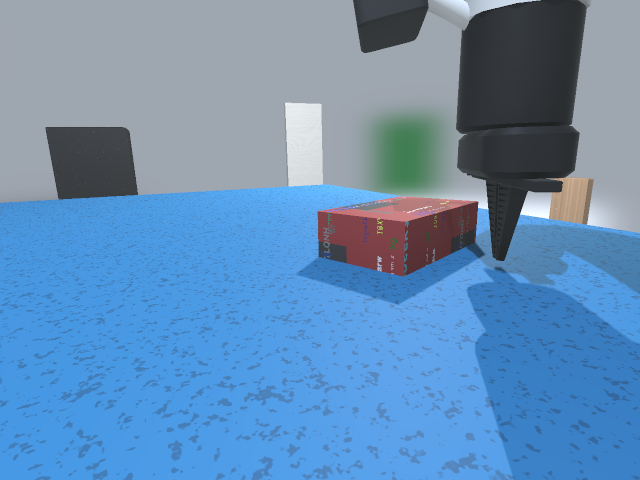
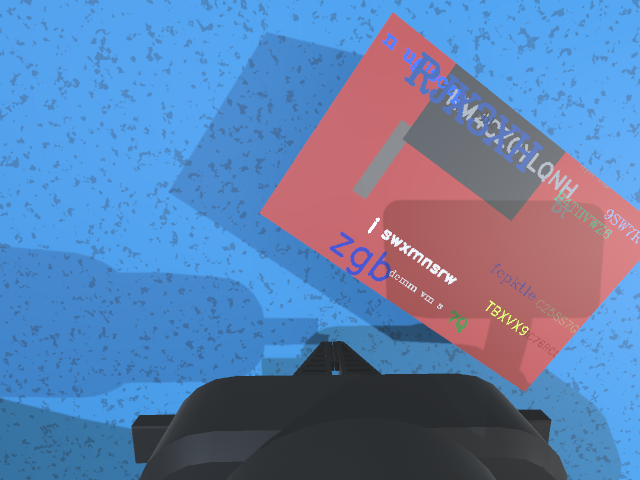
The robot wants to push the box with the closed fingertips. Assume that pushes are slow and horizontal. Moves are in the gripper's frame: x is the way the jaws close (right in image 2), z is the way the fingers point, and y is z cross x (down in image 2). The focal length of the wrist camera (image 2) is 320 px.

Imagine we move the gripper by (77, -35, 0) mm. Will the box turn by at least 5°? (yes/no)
yes

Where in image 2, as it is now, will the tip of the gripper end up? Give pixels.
(486, 279)

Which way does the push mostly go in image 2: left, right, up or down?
right

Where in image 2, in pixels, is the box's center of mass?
(444, 217)

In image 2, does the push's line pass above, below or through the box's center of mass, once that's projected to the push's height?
Below it
